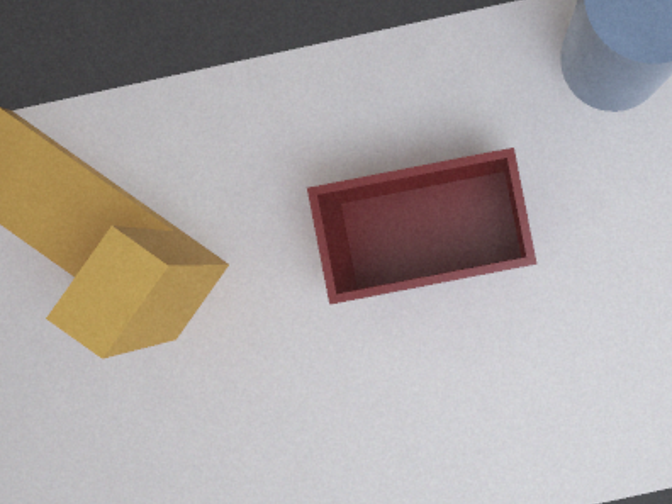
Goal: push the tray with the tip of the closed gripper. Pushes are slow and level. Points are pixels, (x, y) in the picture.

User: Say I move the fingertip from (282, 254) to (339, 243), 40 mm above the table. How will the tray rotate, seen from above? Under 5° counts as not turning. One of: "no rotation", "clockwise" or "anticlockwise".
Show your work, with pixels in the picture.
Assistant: In the picture, it goes mostly right.
The center of mass is at (427, 228).
The push's line passes through the center of mass.
Pushing right, through the center of mass, slides it with almost no turn.
Answer: no rotation
